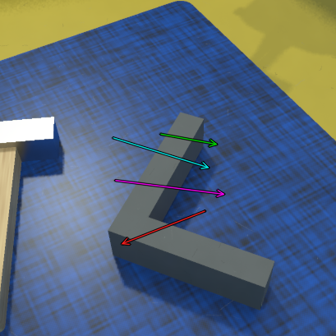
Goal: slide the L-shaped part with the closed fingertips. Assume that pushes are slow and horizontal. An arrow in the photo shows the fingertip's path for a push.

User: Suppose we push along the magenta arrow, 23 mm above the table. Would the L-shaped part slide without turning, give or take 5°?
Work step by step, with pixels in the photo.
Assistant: The push goes from (115, 180) to (223, 194).
In the photo, it goes mostly right.
The center of mass is at (177, 214).
The push's line passes above the center of mass.
Pushing right, above the center of mass, turns it clockwise.
Answer: No
